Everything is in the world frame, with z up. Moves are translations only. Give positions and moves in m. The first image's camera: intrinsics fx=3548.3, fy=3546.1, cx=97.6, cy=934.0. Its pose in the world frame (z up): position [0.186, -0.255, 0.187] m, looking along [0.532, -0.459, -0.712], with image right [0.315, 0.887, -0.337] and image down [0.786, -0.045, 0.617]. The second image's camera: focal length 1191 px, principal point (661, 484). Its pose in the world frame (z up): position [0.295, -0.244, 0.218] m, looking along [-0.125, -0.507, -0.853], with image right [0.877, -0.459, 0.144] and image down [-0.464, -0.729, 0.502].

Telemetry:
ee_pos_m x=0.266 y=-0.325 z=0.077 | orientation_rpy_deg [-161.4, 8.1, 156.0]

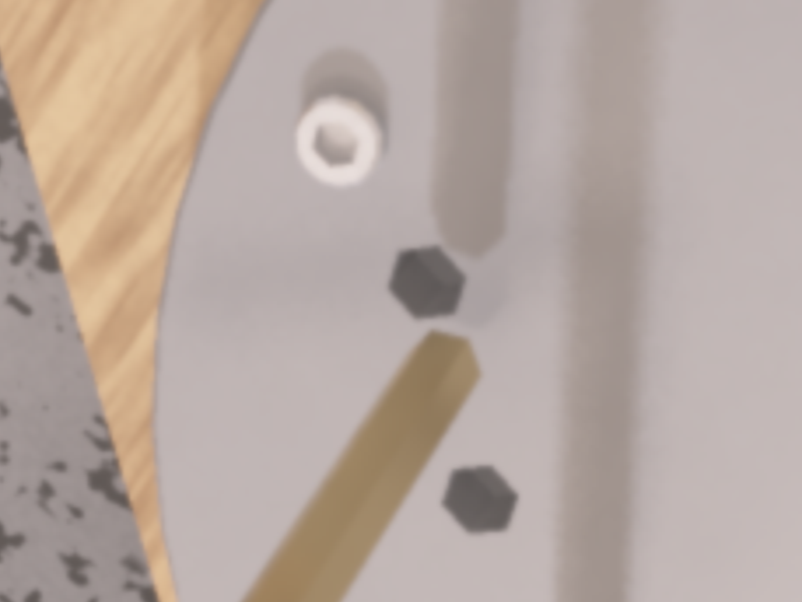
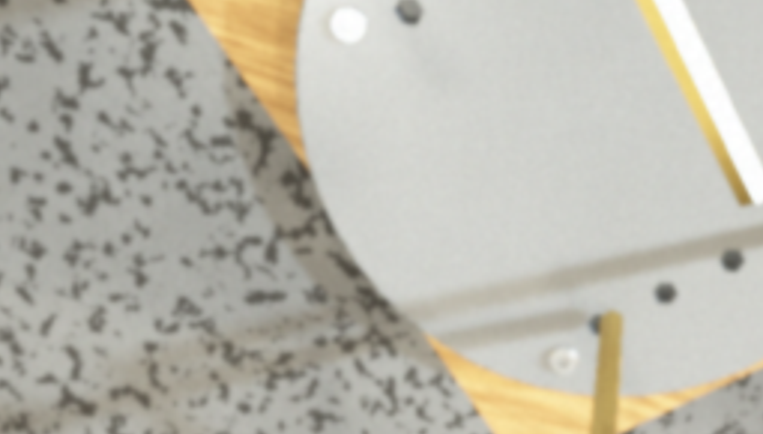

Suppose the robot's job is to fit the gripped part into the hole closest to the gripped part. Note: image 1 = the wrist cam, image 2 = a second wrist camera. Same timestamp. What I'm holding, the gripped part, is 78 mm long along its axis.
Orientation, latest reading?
[-161.4, 8.1, 156.0]
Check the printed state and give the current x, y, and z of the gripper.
x=0.266 y=-0.325 z=0.077
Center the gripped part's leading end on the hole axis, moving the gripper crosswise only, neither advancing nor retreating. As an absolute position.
x=0.263 y=-0.327 z=0.077
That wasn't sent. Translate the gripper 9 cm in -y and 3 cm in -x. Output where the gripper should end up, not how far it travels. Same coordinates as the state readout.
x=0.236 y=-0.415 z=0.077
